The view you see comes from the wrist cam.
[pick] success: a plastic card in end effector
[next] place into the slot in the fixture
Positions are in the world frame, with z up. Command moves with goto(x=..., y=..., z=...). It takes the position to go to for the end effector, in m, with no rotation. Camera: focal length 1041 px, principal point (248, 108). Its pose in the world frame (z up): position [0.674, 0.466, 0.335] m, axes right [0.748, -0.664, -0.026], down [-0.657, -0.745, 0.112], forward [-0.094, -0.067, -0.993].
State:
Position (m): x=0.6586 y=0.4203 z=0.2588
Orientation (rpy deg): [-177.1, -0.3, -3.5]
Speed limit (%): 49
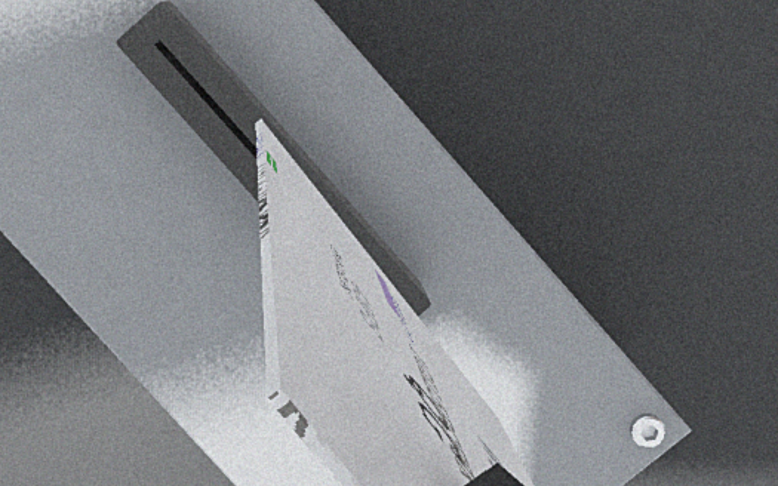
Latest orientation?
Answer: [-177.1, -0.3, -3.5]
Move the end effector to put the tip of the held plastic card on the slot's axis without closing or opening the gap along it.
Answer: goto(x=0.6548, y=0.4377, z=0.2588)
